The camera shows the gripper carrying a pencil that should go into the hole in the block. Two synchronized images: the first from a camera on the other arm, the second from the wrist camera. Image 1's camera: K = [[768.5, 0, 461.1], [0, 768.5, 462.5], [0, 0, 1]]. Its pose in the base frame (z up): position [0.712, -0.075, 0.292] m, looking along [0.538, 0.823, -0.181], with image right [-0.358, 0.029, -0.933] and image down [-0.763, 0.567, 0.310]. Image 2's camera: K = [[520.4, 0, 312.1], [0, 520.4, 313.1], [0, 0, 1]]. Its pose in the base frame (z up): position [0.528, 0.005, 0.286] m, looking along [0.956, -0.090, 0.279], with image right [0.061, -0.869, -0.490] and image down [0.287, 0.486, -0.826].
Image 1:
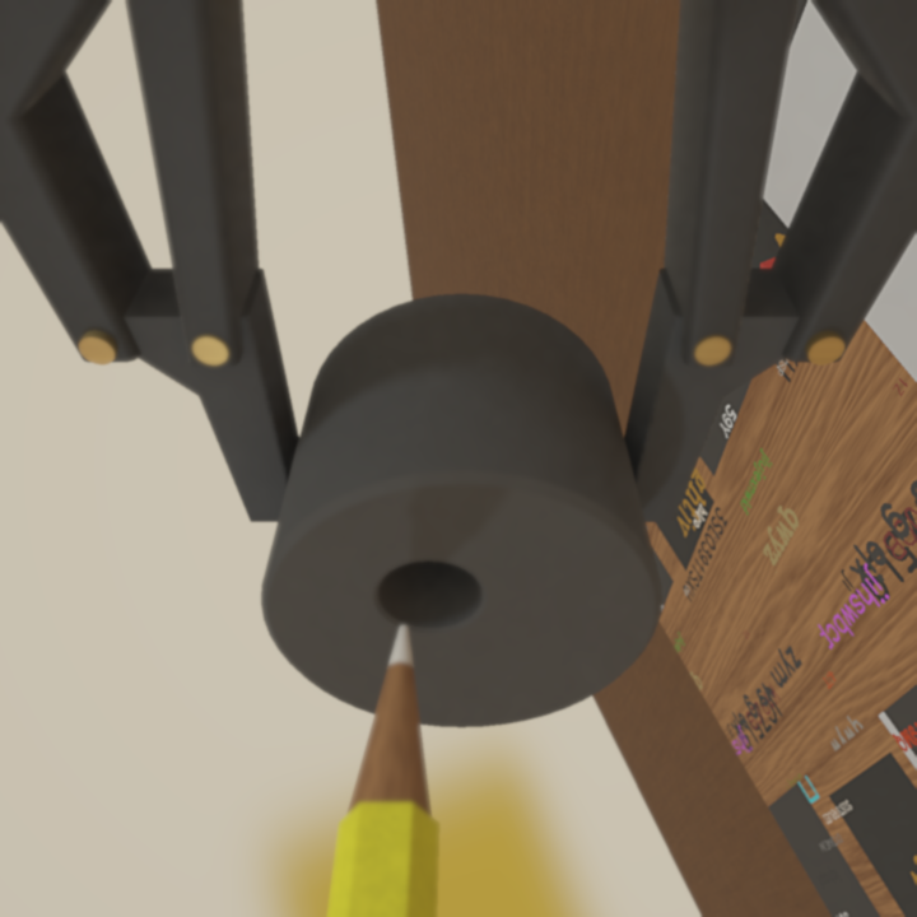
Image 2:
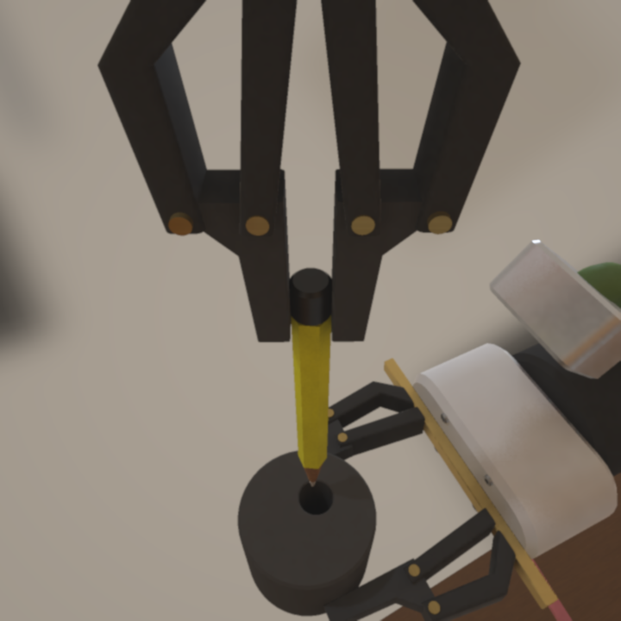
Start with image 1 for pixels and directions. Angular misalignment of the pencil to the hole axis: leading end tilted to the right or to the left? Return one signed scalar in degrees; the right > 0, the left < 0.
0
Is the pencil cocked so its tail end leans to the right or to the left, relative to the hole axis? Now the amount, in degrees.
0 degrees
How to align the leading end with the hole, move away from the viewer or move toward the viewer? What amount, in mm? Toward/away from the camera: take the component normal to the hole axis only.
toward, 0.2 mm
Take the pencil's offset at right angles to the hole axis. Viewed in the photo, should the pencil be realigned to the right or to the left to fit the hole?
Right
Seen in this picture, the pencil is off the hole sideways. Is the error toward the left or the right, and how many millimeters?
Toward the left, 3.3 mm
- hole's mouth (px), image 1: (430, 598)
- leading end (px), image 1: (403, 627)
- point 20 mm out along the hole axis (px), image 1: (424, 733)
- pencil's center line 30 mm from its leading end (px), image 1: (385, 867)
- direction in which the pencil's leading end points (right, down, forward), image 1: [0.00, -0.65, 0.76]
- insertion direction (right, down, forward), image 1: [0.00, -0.65, 0.76]
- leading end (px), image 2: (312, 485)
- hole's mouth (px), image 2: (316, 497)
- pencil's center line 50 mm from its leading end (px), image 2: (312, 423)
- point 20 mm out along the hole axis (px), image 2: (316, 476)
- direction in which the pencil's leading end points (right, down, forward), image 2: [0.00, 0.67, 0.75]
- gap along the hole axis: 4.9 mm
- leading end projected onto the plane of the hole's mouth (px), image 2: (312, 490)
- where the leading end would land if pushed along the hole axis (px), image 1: (405, 598)
